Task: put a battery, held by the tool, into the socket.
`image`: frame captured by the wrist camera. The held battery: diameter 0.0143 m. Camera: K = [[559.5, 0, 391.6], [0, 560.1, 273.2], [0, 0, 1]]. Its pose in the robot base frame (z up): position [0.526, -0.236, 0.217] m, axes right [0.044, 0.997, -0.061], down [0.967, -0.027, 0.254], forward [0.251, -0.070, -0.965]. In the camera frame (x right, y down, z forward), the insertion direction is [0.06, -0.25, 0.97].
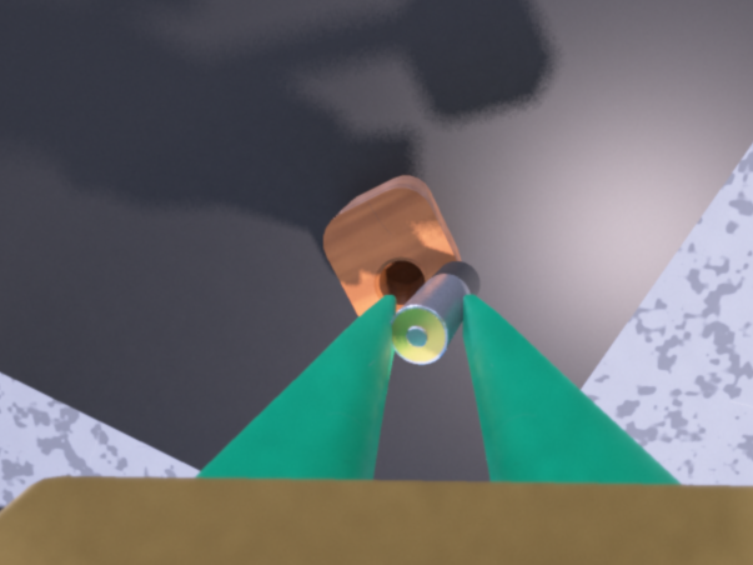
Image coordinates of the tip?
[457, 283]

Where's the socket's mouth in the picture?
[401, 284]

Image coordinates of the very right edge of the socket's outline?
[425, 283]

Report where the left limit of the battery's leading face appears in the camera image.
[435, 282]

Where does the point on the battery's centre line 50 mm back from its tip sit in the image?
[417, 335]

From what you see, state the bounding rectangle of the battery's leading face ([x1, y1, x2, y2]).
[435, 260, 480, 305]

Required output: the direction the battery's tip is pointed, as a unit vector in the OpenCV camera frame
[0.29, -0.23, 0.93]

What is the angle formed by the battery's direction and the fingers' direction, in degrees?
13°

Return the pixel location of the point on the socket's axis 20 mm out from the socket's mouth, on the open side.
[398, 303]

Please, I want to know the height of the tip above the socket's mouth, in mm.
3.5 mm

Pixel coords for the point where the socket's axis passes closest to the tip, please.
[401, 287]

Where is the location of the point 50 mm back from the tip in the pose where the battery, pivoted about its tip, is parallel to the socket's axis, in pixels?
[469, 342]

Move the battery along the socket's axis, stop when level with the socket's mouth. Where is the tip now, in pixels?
[457, 280]

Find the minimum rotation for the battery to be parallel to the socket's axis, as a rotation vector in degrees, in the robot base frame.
[-13, 2, 0]

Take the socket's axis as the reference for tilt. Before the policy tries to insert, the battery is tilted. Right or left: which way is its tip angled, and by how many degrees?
Right, 13 degrees

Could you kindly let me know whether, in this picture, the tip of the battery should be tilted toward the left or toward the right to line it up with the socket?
The tip should be tilted toward the left.

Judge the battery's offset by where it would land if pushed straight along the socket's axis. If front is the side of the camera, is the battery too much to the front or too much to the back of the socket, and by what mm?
Too much to the front, 1.1 mm.

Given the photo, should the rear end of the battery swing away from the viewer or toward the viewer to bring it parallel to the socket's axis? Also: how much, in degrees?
Away, 1°

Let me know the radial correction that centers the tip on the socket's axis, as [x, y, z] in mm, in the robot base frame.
[0.9, -17.7, 0.0]

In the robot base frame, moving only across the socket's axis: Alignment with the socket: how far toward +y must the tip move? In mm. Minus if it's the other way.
-17.7
